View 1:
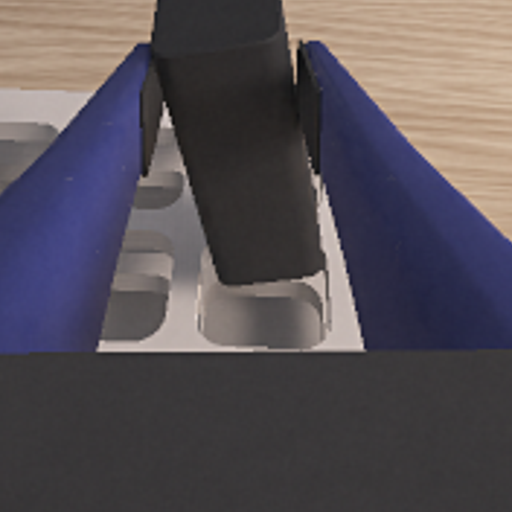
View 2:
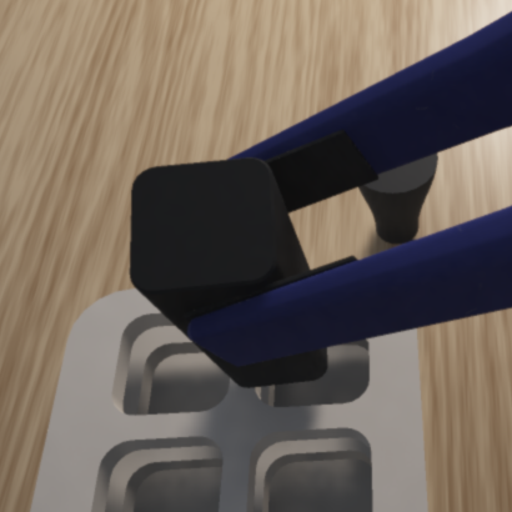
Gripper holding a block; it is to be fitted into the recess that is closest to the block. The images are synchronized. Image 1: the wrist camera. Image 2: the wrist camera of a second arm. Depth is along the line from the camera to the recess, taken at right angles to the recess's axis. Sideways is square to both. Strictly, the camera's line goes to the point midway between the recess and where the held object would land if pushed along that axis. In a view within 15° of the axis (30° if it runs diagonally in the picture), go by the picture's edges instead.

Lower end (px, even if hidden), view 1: [268, 239]
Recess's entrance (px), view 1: [263, 287]
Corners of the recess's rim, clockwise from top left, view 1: [204, 232], [326, 236], [332, 351], [192, 344]
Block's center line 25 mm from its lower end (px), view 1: [252, 167]
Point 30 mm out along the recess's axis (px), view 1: [266, 204]
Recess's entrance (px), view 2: [313, 353]
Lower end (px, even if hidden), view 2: [279, 339]
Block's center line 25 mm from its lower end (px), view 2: [258, 307]
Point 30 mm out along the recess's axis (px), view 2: [296, 298]
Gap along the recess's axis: 7.8 mm
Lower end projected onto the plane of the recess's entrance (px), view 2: [284, 352]
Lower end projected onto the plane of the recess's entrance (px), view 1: [267, 259]

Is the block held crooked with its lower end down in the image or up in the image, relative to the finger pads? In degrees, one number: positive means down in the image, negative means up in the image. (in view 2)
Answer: -10

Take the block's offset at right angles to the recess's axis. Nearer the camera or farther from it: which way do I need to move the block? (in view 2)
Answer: Nearer the camera.

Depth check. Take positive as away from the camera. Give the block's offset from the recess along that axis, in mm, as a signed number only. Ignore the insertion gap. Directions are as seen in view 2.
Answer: +3.4

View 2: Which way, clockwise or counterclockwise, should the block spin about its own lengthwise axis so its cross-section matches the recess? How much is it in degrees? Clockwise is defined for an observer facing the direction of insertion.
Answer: 3° clockwise

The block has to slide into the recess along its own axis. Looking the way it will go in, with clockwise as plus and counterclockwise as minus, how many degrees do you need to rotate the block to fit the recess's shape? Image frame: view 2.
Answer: +3°

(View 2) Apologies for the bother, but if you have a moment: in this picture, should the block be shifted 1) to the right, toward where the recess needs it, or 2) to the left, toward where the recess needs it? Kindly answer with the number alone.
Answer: 1

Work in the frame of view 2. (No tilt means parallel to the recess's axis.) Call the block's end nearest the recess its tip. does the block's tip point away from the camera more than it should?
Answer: yes

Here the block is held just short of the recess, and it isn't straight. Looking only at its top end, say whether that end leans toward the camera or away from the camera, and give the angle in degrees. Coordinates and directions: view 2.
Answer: Toward the camera, 9°

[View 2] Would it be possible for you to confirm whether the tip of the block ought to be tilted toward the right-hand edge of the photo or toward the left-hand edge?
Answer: It ought to be tilted toward the left-hand edge.

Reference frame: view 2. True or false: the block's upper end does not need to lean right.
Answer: false

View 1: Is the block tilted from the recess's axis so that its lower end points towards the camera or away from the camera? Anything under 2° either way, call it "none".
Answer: none

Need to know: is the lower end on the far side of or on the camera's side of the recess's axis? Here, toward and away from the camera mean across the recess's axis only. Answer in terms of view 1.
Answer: Far side

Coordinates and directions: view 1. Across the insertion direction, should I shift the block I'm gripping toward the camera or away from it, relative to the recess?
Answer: I should shift it toward the camera.
